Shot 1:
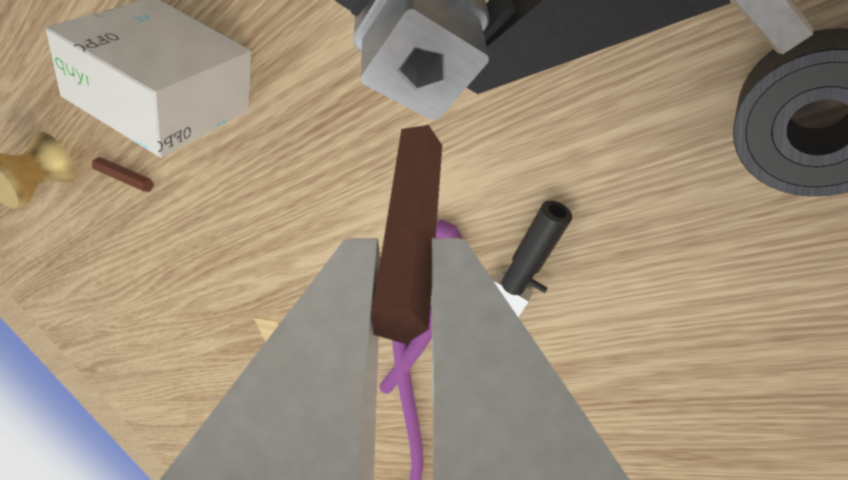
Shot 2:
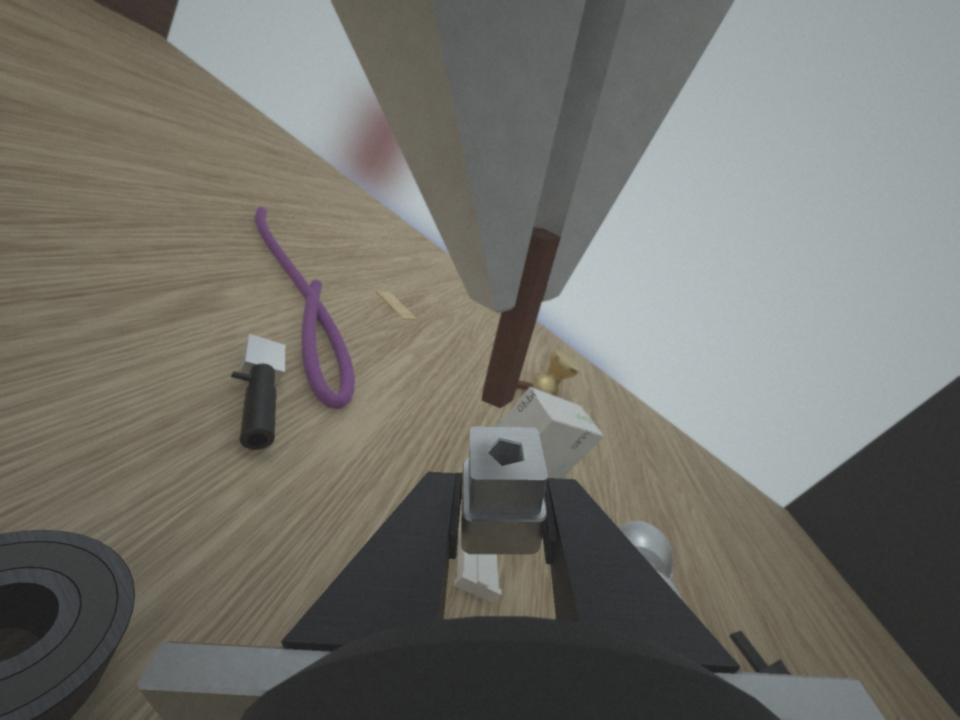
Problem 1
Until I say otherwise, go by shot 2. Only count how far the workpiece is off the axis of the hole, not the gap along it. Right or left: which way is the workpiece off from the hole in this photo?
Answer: It's off to the left.
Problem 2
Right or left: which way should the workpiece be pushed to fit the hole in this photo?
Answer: It should be pushed to the right.
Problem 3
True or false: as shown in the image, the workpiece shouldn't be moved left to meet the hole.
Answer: True
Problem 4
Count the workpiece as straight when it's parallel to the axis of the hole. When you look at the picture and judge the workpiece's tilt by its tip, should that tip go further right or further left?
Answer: The tip should go further right.
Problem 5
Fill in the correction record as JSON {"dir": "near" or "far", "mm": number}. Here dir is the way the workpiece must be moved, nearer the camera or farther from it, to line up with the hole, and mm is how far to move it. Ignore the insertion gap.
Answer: {"dir": "near", "mm": 5.6}
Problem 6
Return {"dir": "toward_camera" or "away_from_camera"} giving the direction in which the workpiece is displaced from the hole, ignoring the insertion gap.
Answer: {"dir": "away_from_camera"}
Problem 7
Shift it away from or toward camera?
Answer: Toward
